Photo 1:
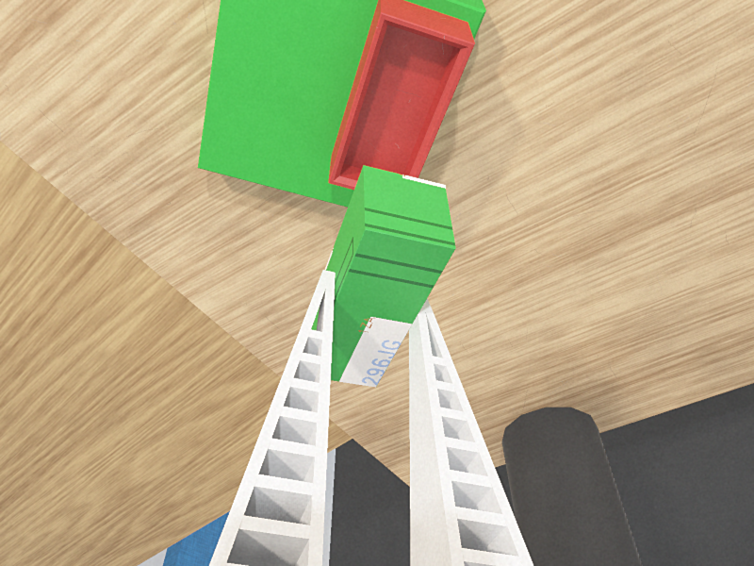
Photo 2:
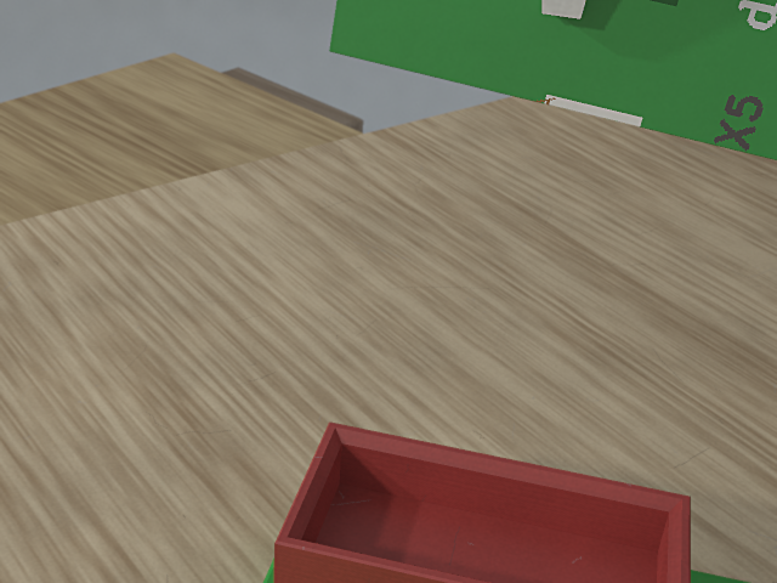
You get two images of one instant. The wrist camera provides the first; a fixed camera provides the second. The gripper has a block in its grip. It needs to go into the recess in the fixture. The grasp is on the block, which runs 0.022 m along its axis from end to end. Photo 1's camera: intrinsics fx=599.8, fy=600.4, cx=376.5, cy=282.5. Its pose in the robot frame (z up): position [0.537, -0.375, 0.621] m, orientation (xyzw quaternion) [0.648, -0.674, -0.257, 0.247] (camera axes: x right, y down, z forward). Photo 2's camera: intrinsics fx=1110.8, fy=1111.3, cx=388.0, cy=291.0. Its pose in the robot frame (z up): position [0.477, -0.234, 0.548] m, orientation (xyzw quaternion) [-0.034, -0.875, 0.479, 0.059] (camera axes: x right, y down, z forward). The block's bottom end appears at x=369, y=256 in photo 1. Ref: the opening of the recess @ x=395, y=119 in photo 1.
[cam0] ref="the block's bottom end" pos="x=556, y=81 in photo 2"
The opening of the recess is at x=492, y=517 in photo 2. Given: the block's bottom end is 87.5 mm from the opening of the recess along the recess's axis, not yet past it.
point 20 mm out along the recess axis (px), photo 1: x=396, y=145

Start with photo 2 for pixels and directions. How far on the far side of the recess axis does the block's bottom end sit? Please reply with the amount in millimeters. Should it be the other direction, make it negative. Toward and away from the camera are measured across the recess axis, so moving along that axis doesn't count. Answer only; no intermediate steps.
-9.8
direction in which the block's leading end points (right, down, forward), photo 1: [-0.03, -0.74, 0.67]

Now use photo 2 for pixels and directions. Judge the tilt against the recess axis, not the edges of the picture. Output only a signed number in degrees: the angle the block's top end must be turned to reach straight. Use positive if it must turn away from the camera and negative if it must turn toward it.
-3

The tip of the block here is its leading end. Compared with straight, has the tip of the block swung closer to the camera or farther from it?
closer
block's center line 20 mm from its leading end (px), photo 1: x=371, y=313
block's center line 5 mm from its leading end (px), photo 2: x=565, y=44
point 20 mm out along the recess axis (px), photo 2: x=506, y=432

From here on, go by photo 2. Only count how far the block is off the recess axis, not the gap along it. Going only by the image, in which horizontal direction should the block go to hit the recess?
Rightward

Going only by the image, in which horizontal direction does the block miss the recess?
Leftward
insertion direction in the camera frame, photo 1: [0.00, -0.67, 0.75]
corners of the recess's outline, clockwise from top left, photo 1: x=387, y=26, x=461, y=51, x=401, y=195, x=339, y=178
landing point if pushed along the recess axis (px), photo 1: x=371, y=110

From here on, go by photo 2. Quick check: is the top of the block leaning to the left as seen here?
No.

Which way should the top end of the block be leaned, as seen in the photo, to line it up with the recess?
Left
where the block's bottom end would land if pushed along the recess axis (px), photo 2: x=480, y=555
